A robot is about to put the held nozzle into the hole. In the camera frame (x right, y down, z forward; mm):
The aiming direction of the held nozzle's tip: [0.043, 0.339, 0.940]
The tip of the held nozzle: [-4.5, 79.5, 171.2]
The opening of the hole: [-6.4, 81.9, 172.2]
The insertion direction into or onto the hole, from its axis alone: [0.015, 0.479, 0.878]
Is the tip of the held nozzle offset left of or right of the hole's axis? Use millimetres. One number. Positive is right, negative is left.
1.9

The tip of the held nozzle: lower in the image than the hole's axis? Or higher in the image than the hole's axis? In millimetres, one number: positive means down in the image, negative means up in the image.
-1.5

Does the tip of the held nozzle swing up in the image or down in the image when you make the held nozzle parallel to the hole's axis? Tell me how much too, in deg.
9° down

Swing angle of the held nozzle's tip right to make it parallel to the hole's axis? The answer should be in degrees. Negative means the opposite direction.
-2
